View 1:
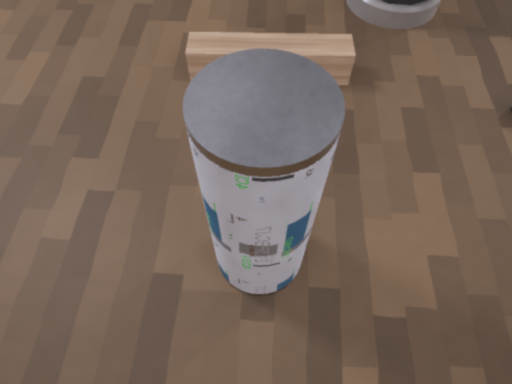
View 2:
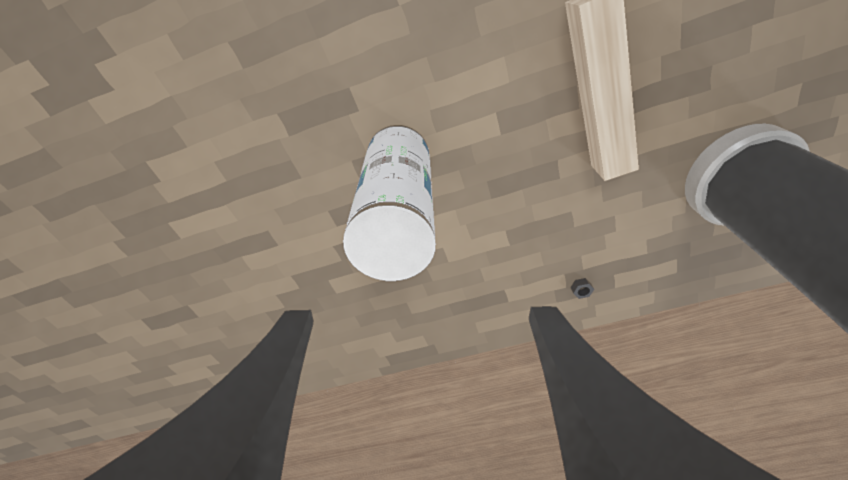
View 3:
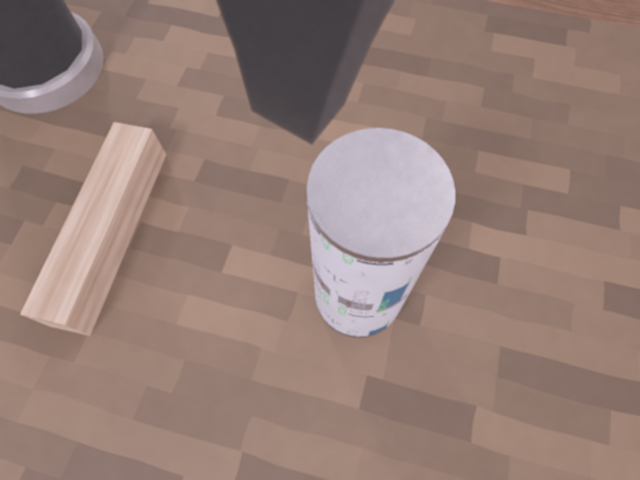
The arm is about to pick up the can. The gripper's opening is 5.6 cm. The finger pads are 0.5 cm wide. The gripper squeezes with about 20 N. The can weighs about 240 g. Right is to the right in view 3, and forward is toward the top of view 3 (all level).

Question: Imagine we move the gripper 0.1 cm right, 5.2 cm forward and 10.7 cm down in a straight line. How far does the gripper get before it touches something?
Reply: All the way
